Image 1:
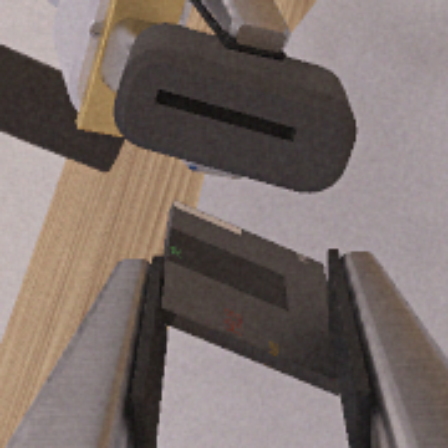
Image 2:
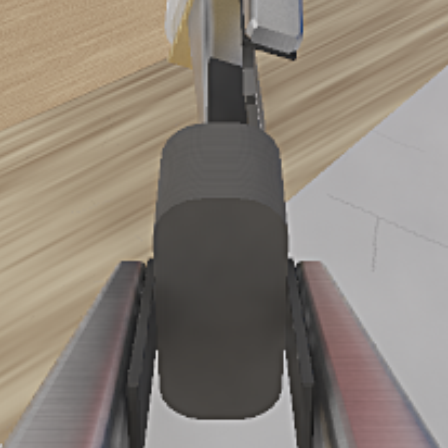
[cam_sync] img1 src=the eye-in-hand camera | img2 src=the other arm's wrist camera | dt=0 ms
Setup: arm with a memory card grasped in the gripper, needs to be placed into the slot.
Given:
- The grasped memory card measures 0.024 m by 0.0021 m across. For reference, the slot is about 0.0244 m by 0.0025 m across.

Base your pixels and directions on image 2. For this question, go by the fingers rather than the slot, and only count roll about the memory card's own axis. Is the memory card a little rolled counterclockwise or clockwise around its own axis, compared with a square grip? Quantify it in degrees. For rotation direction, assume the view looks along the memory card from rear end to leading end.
27° clockwise

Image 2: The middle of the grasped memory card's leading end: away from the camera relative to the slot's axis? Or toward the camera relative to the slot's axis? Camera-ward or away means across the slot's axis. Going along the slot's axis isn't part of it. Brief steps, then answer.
Image 2: leading end at (257, 149), slot at (212, 216)
Image 1: leading end at (246, 237), slot at (226, 115)
Let g be the gap along the axis, d the offset away from image 2's camera, and s the offset to the right in image 2
s ≈ 8.1 mm
In image 2 it looks 12.6 mm out along the axis: 0.61 g - 0.79 d + 0.03 s = 12.6
In image 1 it looks 3.1 mm across the axis (right is positive): 0.95 d - 0.31 s = 3.1
Solving: g = 27.9 mm, d = 5.9 mm
=> away

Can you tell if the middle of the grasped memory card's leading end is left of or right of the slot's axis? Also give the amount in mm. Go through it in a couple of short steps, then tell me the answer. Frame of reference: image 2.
Leading end at (257, 149), slot at (212, 216)
Gap along the axis ≈ 27.8 mm
Pushed straight in, it lands at (263, 244)
Its miss has a component of 50.3 px right
Scale that way ≈ 6.19 px/mm
Offset = 50.3 / 6.19 = 8.1 mm
=> 8.1 mm right

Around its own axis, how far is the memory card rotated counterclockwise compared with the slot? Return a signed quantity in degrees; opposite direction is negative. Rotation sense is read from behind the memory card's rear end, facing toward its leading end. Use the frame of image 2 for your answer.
-8

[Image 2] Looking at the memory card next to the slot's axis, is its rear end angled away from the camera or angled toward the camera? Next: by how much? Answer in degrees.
0°
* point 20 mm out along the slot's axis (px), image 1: (225, 157)
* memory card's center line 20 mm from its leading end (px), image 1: (249, 303)
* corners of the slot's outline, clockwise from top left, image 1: (158, 89), (297, 128), (292, 141), (154, 102)
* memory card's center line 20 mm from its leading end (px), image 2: (254, 95)
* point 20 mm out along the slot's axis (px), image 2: (213, 147)
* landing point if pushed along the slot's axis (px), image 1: (244, 168)
